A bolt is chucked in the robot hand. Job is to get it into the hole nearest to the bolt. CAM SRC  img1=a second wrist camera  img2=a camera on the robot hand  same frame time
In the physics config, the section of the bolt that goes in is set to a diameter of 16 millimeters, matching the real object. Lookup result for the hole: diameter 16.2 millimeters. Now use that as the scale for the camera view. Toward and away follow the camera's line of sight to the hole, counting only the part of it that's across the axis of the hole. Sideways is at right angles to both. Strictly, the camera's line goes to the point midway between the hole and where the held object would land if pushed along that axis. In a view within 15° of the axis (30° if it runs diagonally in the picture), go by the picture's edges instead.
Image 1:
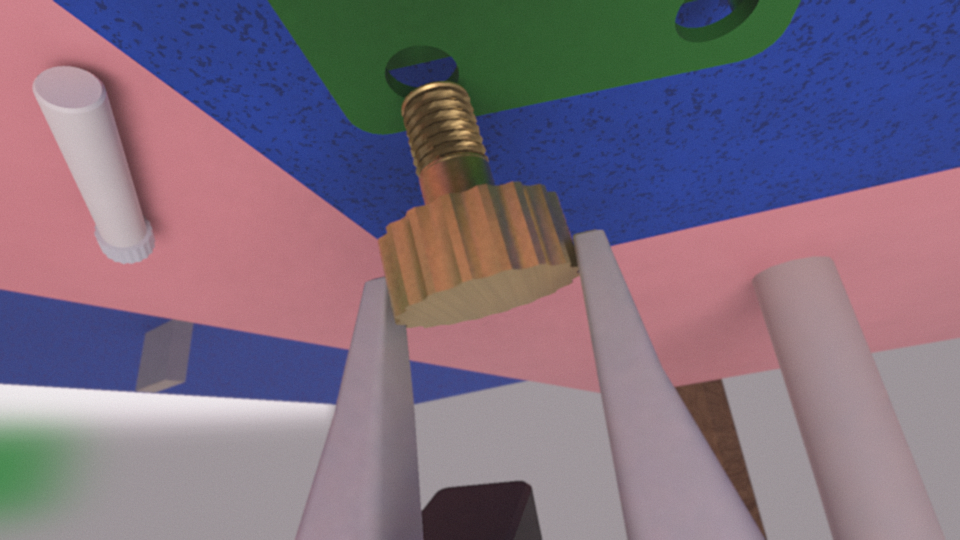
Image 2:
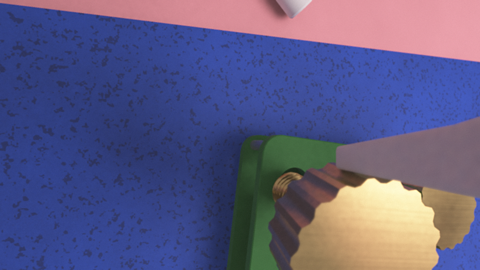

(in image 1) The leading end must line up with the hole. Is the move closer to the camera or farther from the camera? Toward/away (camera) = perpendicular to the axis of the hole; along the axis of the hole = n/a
closer
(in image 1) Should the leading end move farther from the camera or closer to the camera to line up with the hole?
closer
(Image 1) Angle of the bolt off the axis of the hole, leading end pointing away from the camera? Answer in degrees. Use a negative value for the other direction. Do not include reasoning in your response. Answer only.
-6
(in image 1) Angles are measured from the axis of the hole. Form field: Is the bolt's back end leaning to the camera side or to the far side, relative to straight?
The back end leans 6° to the far side.
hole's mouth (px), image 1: (422, 75)
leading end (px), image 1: (434, 102)
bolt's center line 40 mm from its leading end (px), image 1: (480, 267)
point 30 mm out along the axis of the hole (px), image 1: (429, 192)
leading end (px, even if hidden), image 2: (289, 190)
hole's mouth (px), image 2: (294, 185)
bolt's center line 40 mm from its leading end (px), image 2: (350, 243)
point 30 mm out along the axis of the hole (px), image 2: (346, 203)
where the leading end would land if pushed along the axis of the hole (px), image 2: (284, 188)
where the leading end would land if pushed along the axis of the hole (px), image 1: (433, 89)
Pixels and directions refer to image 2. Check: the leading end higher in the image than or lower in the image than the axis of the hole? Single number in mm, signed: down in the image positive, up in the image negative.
+2.3
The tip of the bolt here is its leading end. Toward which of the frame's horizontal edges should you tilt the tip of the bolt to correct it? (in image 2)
Toward the bottom edge
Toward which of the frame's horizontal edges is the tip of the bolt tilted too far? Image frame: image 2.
Toward the top edge
